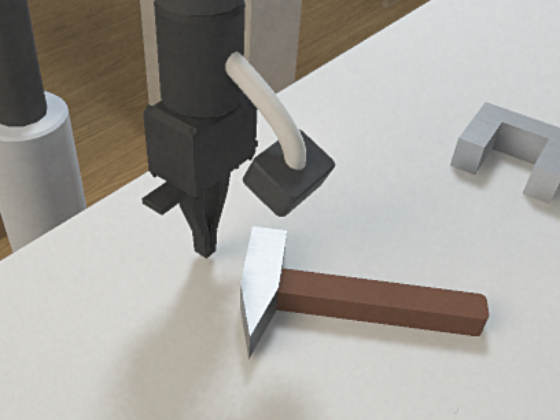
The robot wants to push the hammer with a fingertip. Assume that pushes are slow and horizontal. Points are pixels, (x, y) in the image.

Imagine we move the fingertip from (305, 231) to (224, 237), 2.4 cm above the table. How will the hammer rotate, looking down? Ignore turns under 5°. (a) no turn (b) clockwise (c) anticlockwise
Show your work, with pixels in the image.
In the image, it goes mostly left.
The center of mass is at (272, 281). Projected to the push's height, it's at (272, 273).
The push's line passes above the center of mass.
Pushing left, above the center of mass, turns it counterclockwise.
Answer: c
